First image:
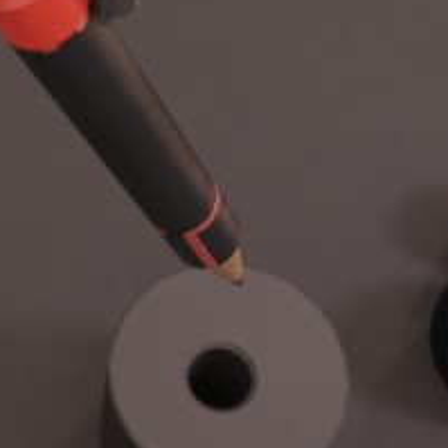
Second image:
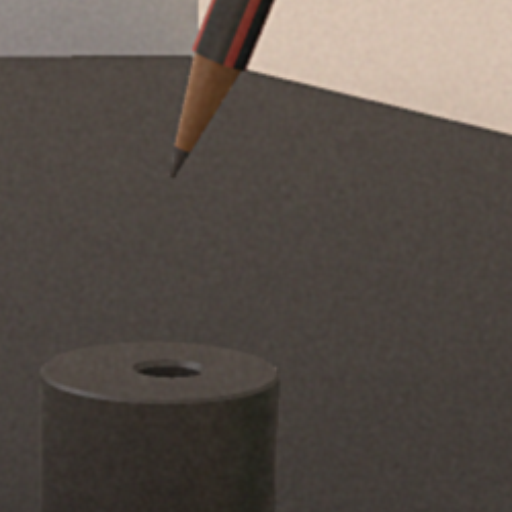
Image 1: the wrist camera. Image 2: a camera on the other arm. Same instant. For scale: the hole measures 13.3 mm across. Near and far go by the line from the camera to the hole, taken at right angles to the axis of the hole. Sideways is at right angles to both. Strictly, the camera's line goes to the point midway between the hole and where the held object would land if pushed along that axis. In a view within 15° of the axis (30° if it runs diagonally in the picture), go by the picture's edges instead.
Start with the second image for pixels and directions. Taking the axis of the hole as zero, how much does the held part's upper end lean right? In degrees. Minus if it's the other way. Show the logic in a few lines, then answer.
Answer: Leading end at x=171, y=177
30 mm back along its center line: x=229, y=34
If it were straight, that would be at x=174, y=23
The difference has a component of 54.7 px right
At about 5.17 px/mm, that's 54.7 / 5.17 = 10.6 mm
Its upper end leans asin(10.6 / 30) = 21° that way, so its leading end points left
=> +21

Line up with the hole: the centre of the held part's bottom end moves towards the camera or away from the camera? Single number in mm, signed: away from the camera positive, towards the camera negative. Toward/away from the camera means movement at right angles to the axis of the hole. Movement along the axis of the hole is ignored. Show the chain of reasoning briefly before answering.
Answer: The second image: leading end at x=171, y=177, hole at x=169, y=368
The first image: leading end at x=240, y=283, hole at x=220, y=376
Let g be the gap along the axis, d the offset away from the second image's camera, and s the offset to the right in the second image
s ≈ -0.3 mm
In the second image it looks 38.2 mm out along the axis: 0.97 g + 0.25 d = 38.2
In the first image it looks 16.9 mm out along the axis: 0.36 g - 0.7 d - 0.61 s = 16.9
Solving: g = 40.2 mm, d = -3.2 mm
=> +3.2

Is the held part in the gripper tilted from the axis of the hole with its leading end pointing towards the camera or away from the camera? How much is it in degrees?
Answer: Away, 4 deg

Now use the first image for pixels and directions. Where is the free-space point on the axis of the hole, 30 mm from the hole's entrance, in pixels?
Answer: x=239, y=321

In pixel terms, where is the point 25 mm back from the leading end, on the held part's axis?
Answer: x=206, y=235

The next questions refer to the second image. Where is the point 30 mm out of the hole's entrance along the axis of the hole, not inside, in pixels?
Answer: x=172, y=225

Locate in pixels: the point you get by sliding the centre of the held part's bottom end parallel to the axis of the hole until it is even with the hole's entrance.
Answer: x=167, y=372

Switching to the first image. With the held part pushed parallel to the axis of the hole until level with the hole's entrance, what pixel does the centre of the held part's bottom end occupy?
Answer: x=215, y=362
